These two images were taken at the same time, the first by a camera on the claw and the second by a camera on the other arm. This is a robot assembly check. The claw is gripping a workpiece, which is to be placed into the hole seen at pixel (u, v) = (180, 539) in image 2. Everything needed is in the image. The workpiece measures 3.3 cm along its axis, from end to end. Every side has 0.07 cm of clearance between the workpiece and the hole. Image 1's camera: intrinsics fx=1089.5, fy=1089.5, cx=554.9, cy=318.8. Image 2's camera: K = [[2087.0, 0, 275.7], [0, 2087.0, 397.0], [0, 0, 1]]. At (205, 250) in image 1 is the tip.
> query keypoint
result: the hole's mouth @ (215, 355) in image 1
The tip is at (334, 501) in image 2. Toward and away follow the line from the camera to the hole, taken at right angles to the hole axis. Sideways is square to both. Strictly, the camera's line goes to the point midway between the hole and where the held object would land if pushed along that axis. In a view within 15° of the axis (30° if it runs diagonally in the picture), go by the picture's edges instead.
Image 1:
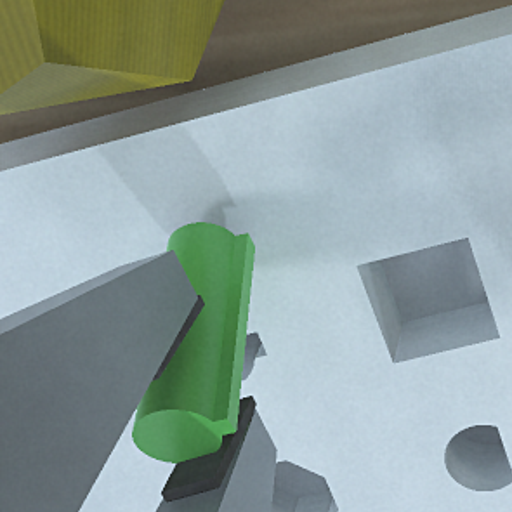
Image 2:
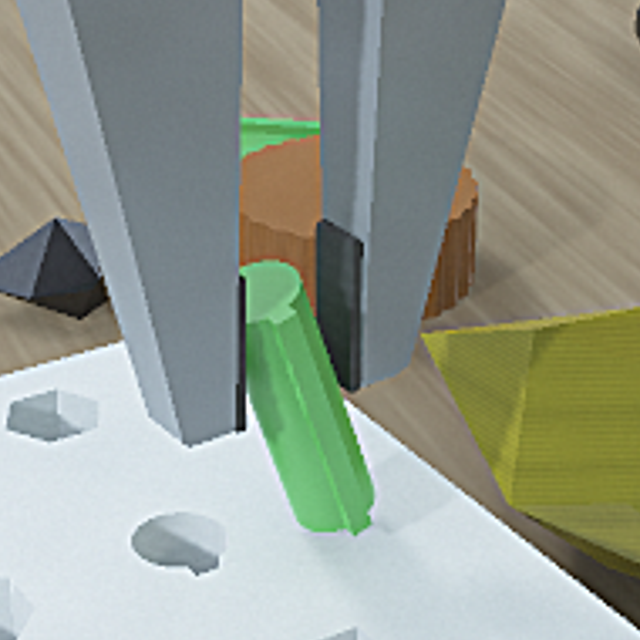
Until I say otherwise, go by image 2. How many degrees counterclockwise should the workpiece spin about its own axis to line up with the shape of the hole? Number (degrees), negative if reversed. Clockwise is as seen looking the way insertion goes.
3

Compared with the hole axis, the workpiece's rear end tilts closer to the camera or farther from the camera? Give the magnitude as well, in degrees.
11° closer

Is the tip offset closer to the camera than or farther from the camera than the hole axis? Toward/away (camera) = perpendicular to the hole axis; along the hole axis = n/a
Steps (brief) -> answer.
Image 2: tip at (334, 501), hole at (180, 539)
Image 1: tip at (205, 250), hole at (215, 355)
Let g be the gap along the axis, d the offset away from image 2's camera, and s the offset to the right in image 2
s ≈ 17.8 mm
In image 2 it looks 3.9 mm out along the axis: 0.83 g + 0.56 d - 0.03 s = 3.9
In image 1 it looks -7.7 mm across the axis (right is positive): -0.97 d - 0.26 s = -7.7
Solving: g = 3.2 mm, d = 3.2 mm
=> farther

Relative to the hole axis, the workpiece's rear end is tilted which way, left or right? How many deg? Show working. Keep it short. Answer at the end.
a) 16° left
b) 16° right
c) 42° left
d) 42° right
Tip at (334, 501)
30 mm back along its center line: (262, 309)
If it were straight, that would be at (338, 270)
The difference has a component of 76.9 px left
At about 9.27 px/mm, that's 76.9 / 9.27 = 8.3 mm
Its rear end leans asin(8.3 / 30) = 16° that way, so its tip points right
=> a
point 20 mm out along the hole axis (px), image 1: (175, 429)
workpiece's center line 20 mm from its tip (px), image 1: (189, 357)
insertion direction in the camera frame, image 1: [-0.02, -0.45, 0.89]
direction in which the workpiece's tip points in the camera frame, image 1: [-0.12, -0.71, 0.69]
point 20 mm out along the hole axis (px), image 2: (176, 389)
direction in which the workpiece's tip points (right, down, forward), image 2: [0.27, 0.71, 0.64]
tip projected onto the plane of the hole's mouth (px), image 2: (333, 523)
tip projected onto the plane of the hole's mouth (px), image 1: (211, 241)
